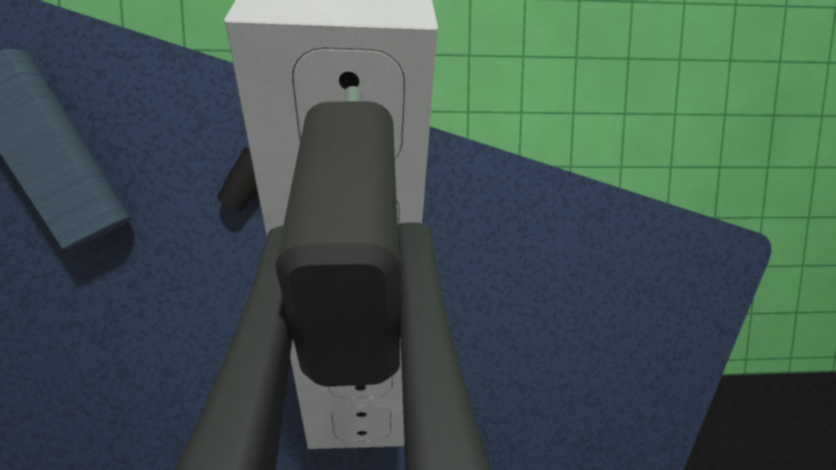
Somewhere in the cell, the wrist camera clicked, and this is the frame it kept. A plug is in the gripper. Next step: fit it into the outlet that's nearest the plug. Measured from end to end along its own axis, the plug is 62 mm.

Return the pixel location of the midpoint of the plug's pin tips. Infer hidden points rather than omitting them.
(356, 129)
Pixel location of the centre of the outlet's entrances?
(350, 113)
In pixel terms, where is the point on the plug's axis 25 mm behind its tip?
(352, 192)
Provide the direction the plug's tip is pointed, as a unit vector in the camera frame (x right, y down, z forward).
[-0.06, -0.68, 0.73]
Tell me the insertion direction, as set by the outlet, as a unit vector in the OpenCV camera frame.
[-0.06, -0.68, 0.73]
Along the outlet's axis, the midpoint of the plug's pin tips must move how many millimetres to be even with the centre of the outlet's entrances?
15 mm
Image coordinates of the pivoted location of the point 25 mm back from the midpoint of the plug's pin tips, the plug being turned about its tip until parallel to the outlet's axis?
(352, 191)
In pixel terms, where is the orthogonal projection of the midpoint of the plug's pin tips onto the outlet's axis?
(347, 143)
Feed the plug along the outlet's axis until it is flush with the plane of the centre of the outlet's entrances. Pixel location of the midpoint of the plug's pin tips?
(357, 99)
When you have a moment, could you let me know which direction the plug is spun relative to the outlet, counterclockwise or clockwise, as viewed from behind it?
Counterclockwise
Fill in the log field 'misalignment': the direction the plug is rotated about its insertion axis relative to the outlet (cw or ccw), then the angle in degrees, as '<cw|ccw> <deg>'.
ccw 2
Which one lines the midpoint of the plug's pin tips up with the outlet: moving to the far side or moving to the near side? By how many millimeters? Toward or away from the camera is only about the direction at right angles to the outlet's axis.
4 mm to the far side
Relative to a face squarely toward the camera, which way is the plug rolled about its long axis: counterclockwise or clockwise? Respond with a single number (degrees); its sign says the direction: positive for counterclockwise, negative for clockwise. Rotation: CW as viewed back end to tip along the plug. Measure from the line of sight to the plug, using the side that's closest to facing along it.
6
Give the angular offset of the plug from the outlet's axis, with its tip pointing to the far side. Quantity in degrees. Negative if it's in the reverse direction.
0
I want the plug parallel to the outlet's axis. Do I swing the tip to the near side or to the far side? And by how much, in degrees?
0°
